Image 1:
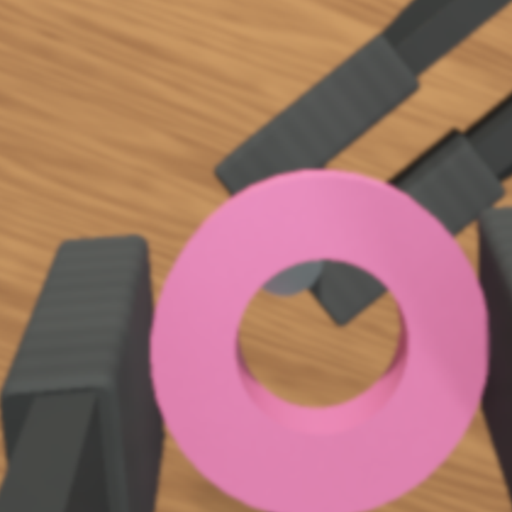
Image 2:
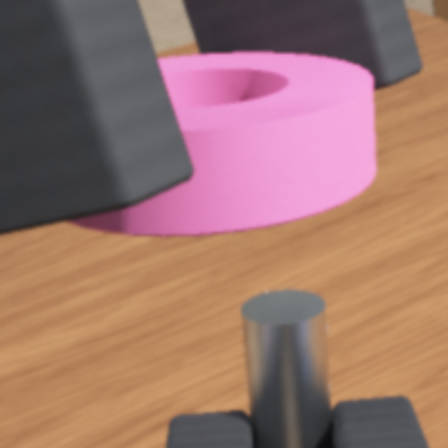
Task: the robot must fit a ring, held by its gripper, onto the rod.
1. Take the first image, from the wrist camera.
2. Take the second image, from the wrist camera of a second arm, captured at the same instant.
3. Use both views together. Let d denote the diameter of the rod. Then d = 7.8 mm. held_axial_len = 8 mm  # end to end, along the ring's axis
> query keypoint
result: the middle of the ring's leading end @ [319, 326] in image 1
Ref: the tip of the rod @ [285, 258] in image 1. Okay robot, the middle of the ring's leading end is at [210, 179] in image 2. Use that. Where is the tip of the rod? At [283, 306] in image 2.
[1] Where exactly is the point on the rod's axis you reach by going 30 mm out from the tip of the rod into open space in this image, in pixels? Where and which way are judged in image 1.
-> [286, 313]

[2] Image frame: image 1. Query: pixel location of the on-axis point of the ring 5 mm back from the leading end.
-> [321, 338]

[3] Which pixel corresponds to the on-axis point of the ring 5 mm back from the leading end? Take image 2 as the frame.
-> [205, 124]

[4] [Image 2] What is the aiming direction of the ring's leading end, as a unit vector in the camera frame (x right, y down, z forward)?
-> [0.05, 0.94, 0.33]

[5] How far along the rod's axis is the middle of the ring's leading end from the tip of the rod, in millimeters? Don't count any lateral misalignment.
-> 12.5 mm

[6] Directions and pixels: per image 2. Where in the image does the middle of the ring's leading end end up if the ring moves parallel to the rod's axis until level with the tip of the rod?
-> [222, 309]

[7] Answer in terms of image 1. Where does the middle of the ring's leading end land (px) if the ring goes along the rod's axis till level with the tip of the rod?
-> [315, 302]

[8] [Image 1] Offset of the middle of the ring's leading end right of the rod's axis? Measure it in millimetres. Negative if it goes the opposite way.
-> 3.2

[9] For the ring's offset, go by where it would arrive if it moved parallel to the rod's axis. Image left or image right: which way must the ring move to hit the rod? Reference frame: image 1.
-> Image left

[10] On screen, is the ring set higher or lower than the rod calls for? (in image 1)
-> lower

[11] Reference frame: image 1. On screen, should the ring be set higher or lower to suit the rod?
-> higher
